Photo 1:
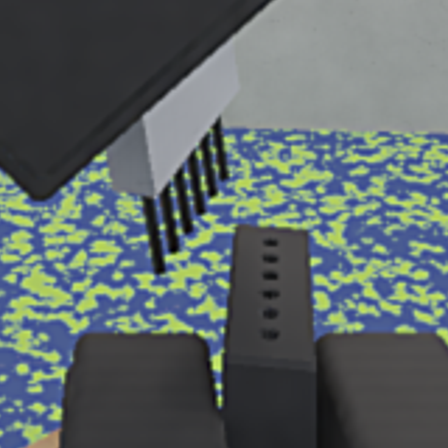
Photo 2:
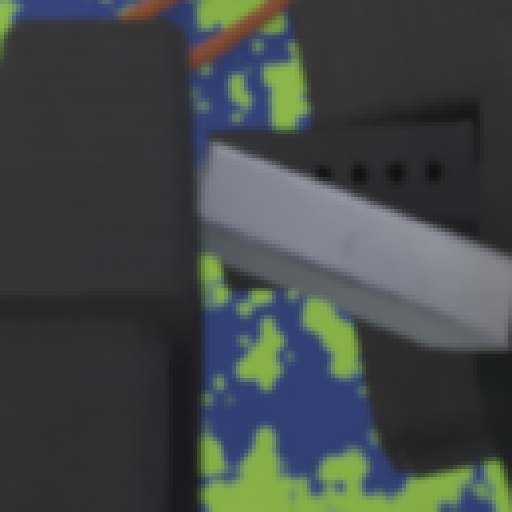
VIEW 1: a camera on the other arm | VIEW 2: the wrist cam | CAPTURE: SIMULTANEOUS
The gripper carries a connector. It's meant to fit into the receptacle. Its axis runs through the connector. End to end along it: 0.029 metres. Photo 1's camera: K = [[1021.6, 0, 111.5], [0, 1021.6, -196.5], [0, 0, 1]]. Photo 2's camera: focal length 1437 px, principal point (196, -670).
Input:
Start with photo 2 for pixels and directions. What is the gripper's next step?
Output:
Tilt the connector's rear end 7° left and 7° toward the top of the picture, pivoting on its tip. Turn it 19° counterclockwise, as seen from its rear end. Move the connector 3.2 mm right and 5.9 mm toward the top of the picture. Then push it straight in.
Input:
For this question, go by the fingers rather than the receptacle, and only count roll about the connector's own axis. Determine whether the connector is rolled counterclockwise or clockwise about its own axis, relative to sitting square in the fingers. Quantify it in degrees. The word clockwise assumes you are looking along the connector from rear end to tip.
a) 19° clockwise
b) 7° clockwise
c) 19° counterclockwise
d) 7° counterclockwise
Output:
a
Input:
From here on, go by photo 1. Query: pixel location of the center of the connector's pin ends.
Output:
(194, 221)
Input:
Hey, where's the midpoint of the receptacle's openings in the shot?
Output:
(270, 284)
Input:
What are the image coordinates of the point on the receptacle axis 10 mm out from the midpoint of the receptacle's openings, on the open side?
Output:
(269, 153)
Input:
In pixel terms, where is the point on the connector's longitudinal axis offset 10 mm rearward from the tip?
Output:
(175, 102)
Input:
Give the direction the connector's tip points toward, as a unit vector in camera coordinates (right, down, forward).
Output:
[0.16, 0.97, 0.16]
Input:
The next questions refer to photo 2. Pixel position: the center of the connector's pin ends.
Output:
(299, 266)
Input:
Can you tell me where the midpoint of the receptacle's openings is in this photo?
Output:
(341, 174)
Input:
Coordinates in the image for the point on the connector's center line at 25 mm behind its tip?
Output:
(347, 245)
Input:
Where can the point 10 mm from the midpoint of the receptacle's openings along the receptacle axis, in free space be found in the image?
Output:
(341, 136)
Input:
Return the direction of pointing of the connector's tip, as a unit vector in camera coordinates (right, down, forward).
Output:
[-0.04, 0.58, 0.82]
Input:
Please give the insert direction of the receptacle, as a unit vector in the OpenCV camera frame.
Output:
[0.08, 0.67, 0.73]
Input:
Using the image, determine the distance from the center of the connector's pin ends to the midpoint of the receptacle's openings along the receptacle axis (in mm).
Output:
2.8 mm
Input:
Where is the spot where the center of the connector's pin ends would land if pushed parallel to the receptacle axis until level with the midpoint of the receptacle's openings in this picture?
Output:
(300, 275)
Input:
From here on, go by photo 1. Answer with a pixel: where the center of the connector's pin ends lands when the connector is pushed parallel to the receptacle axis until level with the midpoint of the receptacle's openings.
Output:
(194, 256)
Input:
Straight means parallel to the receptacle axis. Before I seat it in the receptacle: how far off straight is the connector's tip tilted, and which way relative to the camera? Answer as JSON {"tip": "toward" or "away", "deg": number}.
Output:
{"tip": "away", "deg": 6}
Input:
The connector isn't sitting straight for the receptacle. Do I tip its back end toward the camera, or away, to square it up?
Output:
Away
